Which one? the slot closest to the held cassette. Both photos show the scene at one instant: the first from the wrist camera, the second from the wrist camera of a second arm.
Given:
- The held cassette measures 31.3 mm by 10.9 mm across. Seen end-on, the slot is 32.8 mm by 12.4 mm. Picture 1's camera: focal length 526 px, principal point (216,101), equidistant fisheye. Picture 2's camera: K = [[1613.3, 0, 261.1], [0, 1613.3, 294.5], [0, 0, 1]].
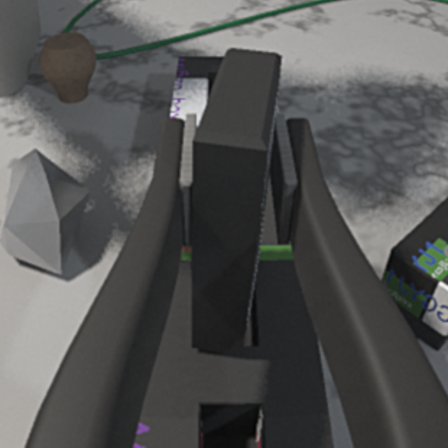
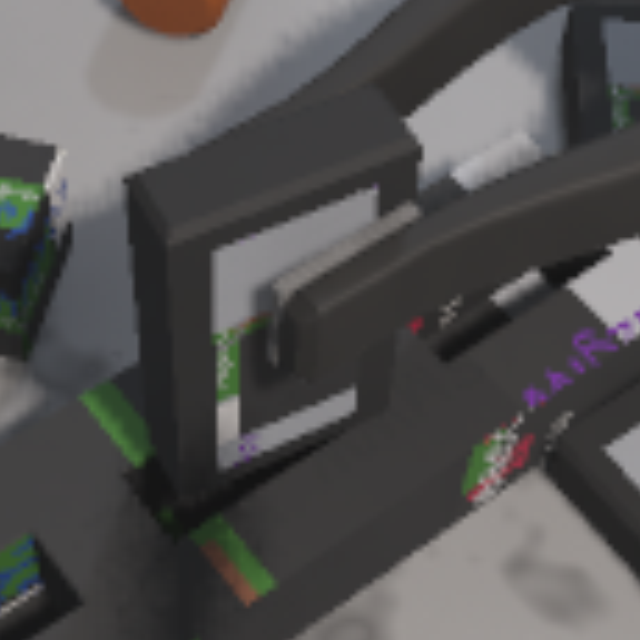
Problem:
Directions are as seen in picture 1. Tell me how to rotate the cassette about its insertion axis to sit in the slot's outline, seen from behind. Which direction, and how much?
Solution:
Counterclockwise, 10 degrees

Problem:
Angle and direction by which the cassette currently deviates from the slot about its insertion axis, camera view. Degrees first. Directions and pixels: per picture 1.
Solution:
10° clockwise

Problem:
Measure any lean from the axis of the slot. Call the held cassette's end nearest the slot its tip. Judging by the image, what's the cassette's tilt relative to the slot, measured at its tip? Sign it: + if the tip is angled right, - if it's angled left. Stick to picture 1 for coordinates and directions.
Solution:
-2°

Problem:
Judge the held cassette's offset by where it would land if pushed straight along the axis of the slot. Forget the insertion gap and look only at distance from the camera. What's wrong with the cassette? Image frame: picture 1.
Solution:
Too close to the camera.

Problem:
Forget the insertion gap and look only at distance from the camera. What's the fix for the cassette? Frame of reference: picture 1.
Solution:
Move it away from the camera.

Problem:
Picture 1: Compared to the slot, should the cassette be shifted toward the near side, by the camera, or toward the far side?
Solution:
Toward the far side, 3.6 mm.

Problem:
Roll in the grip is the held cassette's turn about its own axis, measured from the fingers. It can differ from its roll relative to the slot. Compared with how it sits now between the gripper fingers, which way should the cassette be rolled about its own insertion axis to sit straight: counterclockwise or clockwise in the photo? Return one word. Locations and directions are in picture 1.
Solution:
counterclockwise

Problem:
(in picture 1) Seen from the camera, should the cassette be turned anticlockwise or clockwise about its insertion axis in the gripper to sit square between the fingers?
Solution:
Anticlockwise
